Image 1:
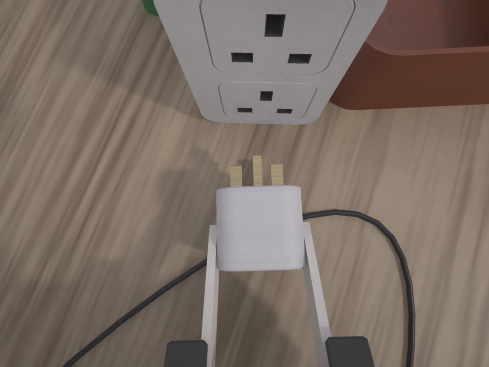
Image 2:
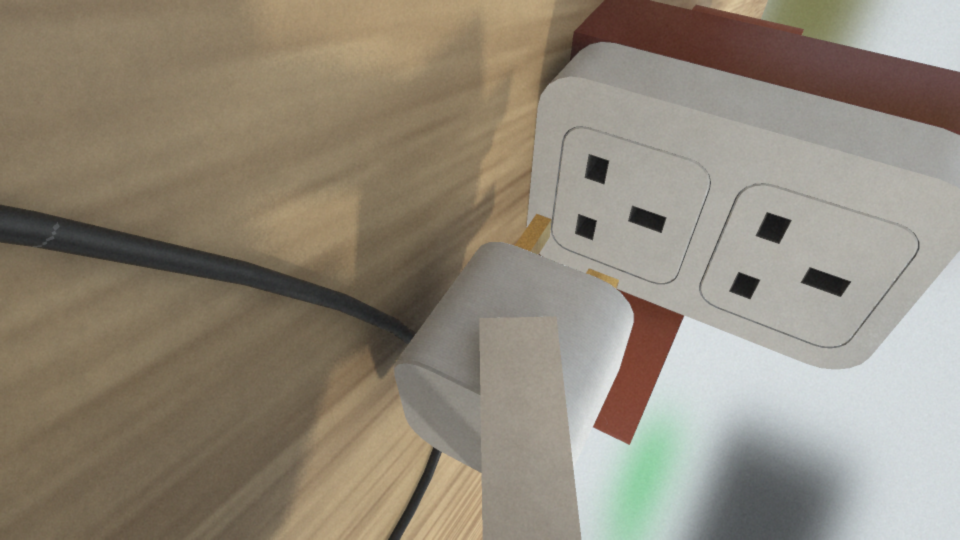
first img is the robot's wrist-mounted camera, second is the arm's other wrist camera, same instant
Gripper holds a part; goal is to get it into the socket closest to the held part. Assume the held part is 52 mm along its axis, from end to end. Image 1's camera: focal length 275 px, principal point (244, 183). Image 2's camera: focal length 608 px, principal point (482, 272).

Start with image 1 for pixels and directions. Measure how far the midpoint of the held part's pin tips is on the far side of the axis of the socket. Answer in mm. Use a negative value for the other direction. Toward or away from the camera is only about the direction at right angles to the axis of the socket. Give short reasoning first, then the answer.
Image 1: tip at (256, 160), socket at (265, 103)
Image 2: tip at (575, 266), socket at (621, 210)
Let g be the gap along the axis, d the offset away from image 1's camera, and s the offset to the right in image 1
s ≈ -3.8 mm
In image 1 it looks 28.4 mm out along the axis: 0.9 g + 0.43 d + 0.01 s = 28.4
In image 2 it looks -2.6 mm across the axis (right is positive): -0.97 d + 0.26 s = -2.6
Solving: g = 30.8 mm, d = 1.7 mm
Answer: 1.7

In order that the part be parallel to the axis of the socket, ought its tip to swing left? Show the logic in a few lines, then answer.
Tip at (256, 160)
50 mm back along its center line: (260, 261)
If it were straight, that would be at (253, 261)
The difference has a component of 7.1 px right
At about 2.08 px/mm, that's 7.1 / 2.08 = 3.4 mm
Its tail end leans asin(3.4 / 50) = 4° that way, so its tip points left
Answer: No

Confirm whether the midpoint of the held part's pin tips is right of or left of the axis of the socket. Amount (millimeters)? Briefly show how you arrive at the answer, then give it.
Tip at (256, 160), socket at (265, 103)
Gap along the axis ≈ 30.7 mm
Pushed straight in, it lands at (258, 104)
Its miss has a component of 7.3 px left
Scale that way ≈ 1.9 px/mm
Offset = 7.3 / 1.9 = 3.8 mm
Answer: 3.8 mm left
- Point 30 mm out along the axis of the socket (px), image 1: (264, 158)
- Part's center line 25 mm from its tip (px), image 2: (532, 340)
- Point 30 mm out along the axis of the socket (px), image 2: (581, 277)
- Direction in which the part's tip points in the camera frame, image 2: [0.48, -0.68, 0.55]
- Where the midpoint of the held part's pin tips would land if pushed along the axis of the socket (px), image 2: (618, 198)
